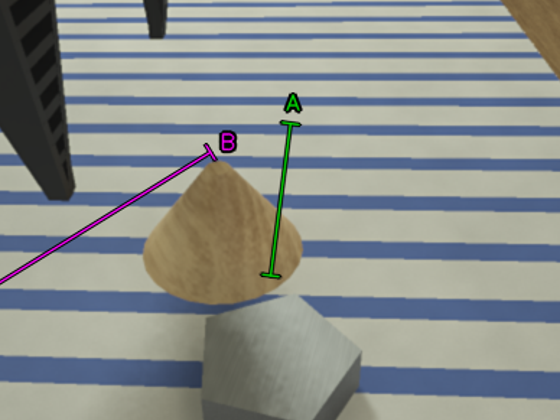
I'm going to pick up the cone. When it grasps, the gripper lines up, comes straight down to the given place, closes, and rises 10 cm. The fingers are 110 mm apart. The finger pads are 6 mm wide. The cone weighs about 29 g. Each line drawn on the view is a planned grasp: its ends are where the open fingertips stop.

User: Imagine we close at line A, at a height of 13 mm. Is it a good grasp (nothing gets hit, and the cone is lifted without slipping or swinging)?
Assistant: No
